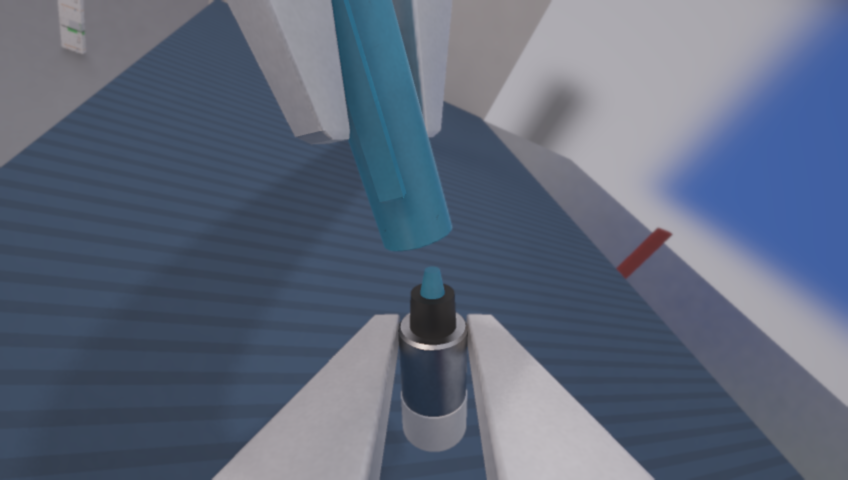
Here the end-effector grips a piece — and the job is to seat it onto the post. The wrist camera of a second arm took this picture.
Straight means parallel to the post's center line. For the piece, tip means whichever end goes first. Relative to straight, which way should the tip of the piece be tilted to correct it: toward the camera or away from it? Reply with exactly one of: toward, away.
away
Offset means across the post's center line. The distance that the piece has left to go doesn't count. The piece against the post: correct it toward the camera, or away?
toward the camera
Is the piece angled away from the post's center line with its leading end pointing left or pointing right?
right
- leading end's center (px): (418, 236)
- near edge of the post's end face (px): (432, 273)
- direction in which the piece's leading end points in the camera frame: [0.26, 0.91, 0.31]
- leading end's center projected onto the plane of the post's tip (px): (419, 264)
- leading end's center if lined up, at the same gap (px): (431, 241)
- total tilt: 14.8°
